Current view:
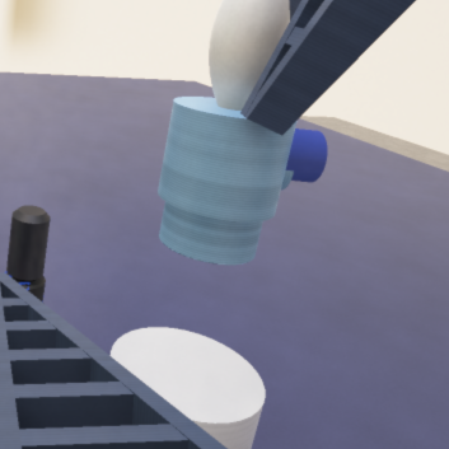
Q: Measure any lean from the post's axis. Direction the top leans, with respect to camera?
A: Away from the camera.
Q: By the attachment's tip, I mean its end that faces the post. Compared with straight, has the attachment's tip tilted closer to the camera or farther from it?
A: Closer to the camera.
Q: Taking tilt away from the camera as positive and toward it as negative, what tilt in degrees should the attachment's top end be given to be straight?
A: -1.7°
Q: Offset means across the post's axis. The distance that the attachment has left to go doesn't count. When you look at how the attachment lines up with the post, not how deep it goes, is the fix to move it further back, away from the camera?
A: Yes
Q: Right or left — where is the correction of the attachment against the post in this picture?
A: Left
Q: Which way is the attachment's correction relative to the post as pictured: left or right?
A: Left
